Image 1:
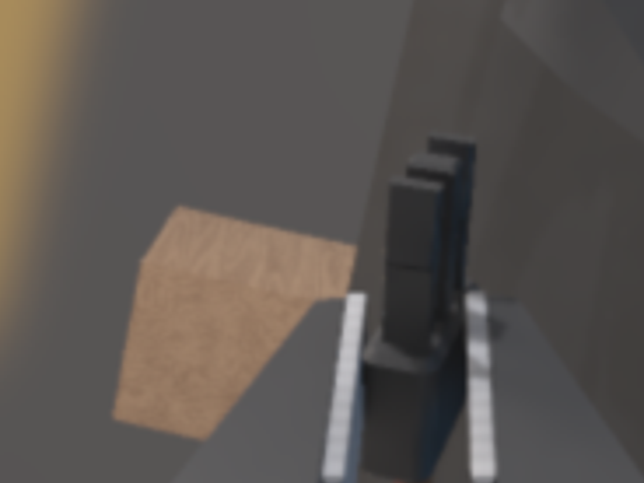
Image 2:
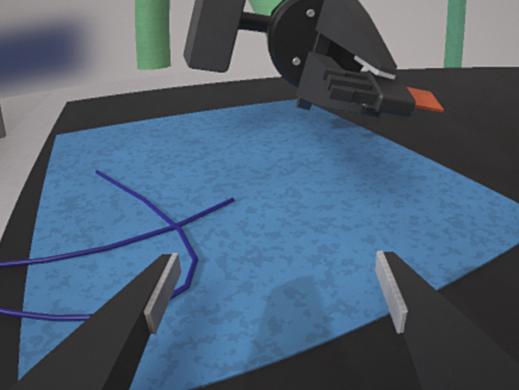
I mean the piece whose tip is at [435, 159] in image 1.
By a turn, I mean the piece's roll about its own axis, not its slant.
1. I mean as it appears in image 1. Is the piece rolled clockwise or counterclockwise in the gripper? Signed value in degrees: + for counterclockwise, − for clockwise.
-14
